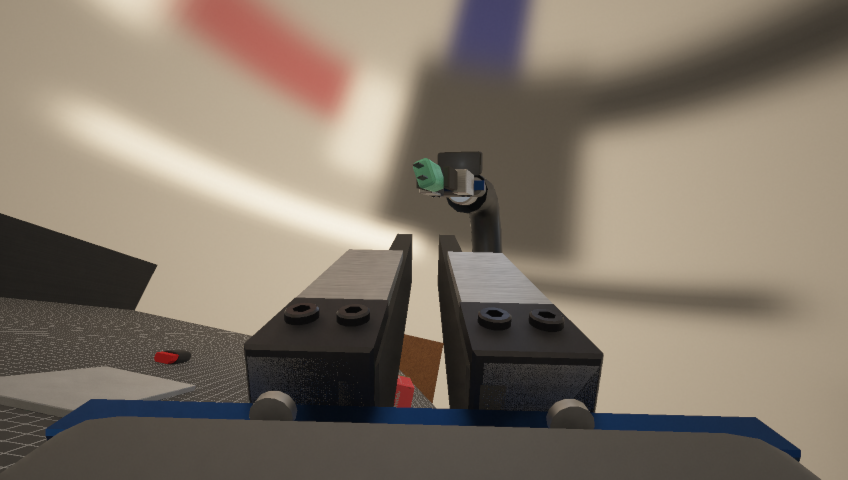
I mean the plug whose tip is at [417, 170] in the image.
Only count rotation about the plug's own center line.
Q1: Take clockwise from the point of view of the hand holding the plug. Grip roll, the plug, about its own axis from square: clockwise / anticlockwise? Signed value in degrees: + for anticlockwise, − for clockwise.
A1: -20
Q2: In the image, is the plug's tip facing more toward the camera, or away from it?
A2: toward
